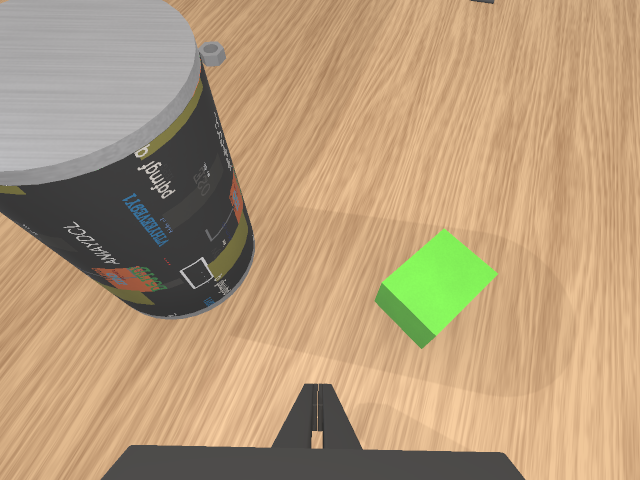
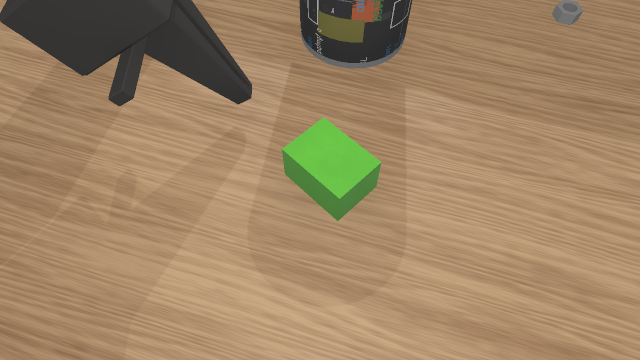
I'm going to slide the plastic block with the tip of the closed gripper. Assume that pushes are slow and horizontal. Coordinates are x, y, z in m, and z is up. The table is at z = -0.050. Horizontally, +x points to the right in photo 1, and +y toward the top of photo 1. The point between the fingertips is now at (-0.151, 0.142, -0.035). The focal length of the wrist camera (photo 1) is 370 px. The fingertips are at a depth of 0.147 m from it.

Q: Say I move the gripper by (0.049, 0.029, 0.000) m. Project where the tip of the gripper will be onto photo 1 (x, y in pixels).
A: (430, 324)

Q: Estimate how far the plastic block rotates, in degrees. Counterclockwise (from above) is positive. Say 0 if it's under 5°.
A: 16
